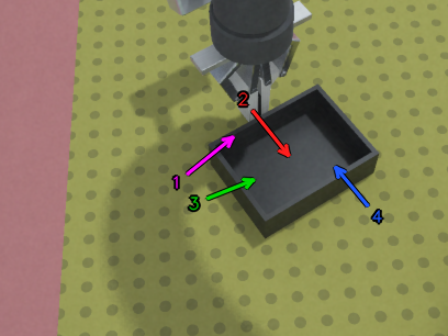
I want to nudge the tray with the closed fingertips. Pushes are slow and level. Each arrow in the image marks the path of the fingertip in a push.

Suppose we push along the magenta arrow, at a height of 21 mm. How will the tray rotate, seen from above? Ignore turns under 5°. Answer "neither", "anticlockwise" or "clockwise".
clockwise
